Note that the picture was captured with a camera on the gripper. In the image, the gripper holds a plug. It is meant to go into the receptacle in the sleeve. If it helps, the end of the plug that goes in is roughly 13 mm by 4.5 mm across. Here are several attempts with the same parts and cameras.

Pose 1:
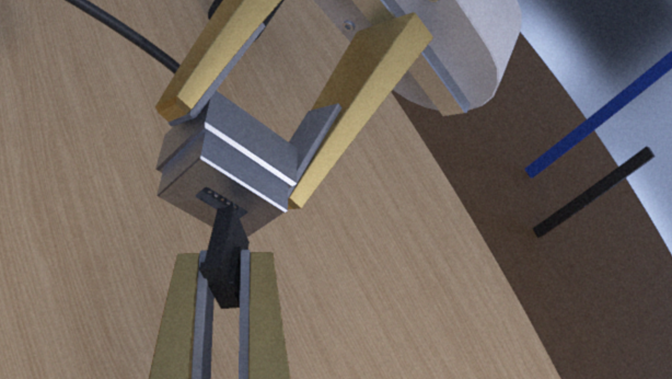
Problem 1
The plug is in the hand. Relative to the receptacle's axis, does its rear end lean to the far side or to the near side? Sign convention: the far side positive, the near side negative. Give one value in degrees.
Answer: -5

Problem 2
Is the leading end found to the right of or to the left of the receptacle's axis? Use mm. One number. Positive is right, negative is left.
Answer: +4
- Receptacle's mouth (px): (221, 204)
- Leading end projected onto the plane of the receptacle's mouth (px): (235, 212)
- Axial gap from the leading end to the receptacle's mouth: 4 mm

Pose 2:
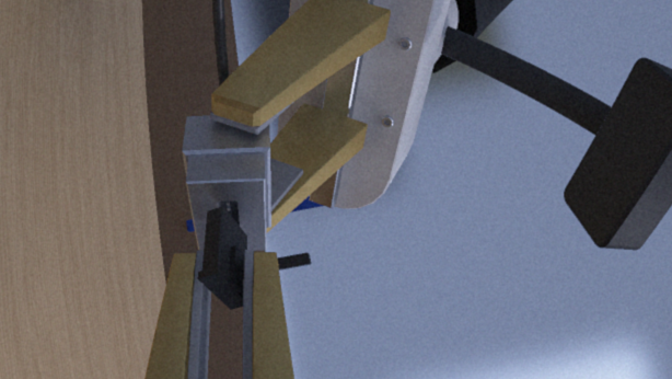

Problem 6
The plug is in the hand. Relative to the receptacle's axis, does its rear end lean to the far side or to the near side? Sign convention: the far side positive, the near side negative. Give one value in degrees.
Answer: +1

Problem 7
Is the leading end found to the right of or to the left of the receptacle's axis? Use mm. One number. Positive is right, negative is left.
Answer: 0
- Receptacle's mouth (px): (229, 219)
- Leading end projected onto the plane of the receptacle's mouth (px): (228, 213)
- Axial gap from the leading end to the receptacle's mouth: 3 mm

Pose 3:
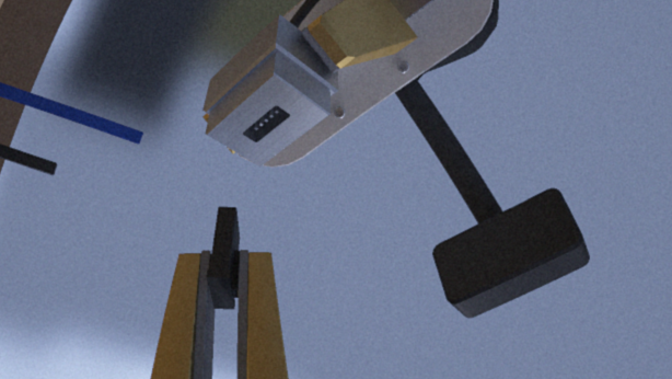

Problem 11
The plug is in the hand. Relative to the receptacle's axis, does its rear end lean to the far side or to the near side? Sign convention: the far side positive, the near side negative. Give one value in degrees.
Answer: 0

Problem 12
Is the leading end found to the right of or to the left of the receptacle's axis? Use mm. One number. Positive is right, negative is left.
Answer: -6
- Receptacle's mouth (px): (265, 124)
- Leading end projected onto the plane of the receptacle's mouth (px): (238, 156)
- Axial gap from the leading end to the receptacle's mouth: 22 mm

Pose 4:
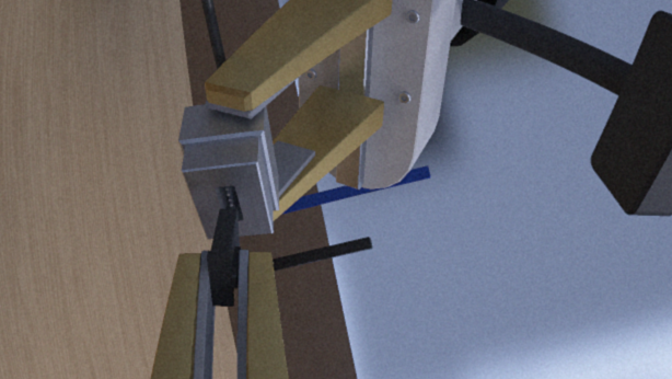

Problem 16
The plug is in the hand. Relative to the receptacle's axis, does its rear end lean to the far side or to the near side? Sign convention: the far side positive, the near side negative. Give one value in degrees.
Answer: -15

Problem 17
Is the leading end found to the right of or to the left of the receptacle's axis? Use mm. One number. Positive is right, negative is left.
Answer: 0
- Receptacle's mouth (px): (229, 204)
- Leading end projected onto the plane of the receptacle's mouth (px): (231, 209)
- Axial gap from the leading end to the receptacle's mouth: 7 mm

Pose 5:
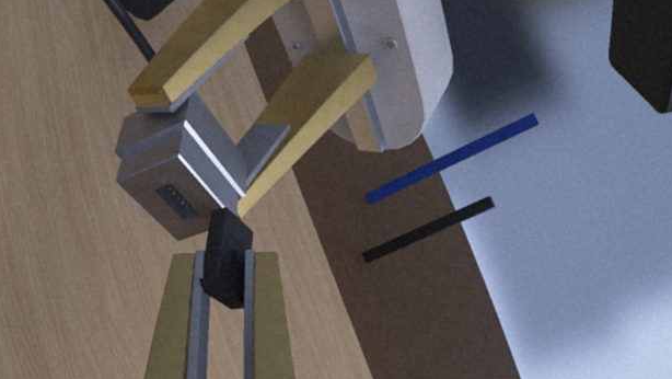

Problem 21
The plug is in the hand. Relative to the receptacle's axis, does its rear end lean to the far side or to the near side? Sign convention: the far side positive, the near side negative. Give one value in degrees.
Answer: +10

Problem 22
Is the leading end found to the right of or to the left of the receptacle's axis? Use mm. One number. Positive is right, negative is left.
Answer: +14
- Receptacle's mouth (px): (177, 202)
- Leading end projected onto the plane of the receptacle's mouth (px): (233, 204)
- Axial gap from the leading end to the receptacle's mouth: 5 mm

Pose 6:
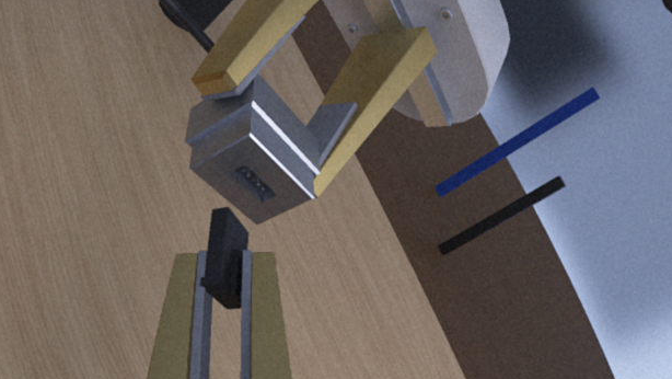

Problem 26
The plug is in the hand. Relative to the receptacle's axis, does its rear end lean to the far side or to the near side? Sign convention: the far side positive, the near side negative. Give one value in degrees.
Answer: +10

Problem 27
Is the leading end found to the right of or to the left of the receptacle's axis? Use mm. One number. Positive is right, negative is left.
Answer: -5
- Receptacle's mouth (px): (253, 184)
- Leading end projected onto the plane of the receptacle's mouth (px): (232, 193)
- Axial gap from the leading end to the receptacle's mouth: 9 mm

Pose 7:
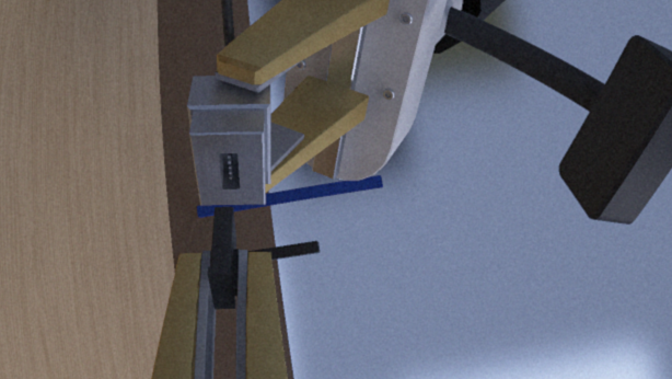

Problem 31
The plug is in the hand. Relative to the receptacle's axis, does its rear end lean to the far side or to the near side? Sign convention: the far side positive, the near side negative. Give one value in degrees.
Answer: 0

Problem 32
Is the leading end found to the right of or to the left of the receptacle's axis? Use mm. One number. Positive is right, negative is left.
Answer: 0
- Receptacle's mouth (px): (229, 171)
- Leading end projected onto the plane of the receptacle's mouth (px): (229, 171)
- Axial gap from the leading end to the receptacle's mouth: 18 mm
